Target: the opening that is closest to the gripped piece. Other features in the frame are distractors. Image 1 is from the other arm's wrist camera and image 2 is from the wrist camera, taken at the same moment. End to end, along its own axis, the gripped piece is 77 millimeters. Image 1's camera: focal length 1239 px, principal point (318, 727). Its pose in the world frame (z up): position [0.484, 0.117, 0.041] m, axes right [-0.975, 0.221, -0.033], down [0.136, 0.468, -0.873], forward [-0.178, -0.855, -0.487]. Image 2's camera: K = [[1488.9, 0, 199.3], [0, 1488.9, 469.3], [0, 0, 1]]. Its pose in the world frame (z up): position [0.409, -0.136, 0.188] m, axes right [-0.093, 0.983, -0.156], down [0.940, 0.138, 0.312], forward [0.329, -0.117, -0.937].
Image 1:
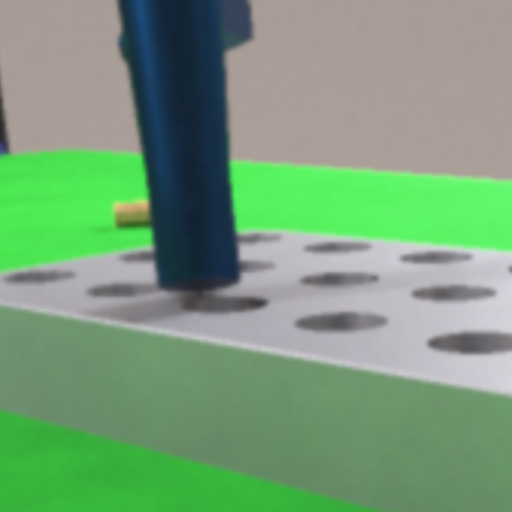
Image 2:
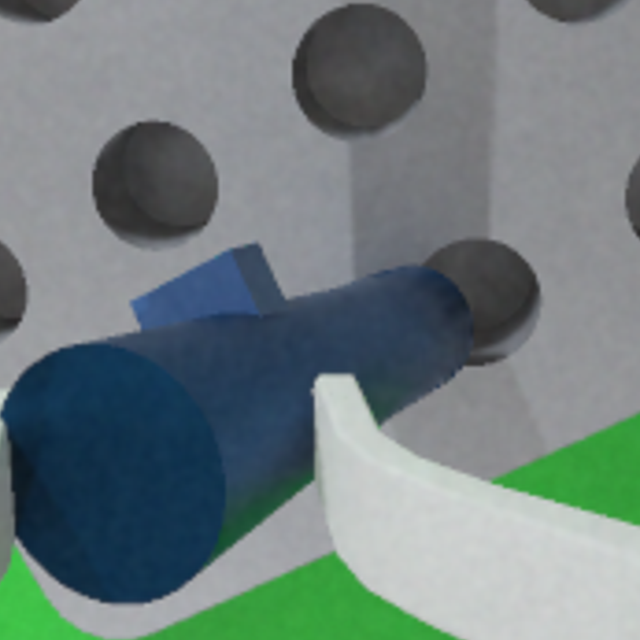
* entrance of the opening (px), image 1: (225, 304)
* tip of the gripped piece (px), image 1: (199, 285)
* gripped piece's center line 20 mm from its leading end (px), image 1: (188, 175)
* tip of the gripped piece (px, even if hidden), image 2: (413, 328)
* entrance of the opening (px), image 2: (474, 303)
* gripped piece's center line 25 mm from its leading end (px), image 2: (340, 363)
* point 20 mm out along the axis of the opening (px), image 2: (477, 339)
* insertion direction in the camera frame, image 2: [0.16, -0.31, 0.94]
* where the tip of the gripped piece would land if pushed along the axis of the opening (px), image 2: (414, 323)
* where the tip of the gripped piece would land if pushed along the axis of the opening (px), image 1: (200, 299)

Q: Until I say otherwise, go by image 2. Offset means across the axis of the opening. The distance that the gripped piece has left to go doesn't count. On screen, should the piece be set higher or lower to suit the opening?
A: higher

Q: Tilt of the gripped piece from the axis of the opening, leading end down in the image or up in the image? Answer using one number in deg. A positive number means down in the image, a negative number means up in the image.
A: 2

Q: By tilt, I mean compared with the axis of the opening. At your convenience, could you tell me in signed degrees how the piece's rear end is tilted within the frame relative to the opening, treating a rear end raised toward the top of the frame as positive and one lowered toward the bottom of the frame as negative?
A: +2°

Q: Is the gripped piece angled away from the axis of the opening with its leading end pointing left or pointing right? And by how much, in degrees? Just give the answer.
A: 18° right

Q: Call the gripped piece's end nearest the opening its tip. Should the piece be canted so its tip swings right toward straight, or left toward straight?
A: Left
